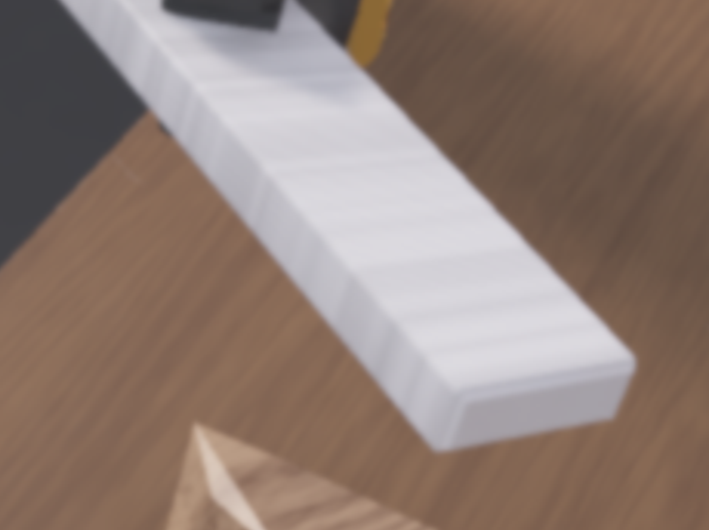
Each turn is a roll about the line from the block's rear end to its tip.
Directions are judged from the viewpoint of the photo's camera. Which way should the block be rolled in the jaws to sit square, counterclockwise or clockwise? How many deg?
Counterclockwise, 12 degrees
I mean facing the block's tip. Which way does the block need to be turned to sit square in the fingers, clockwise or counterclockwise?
Counterclockwise
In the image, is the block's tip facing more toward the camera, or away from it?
Toward
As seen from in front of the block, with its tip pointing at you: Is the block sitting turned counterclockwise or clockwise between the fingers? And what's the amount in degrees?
Clockwise, 12 degrees
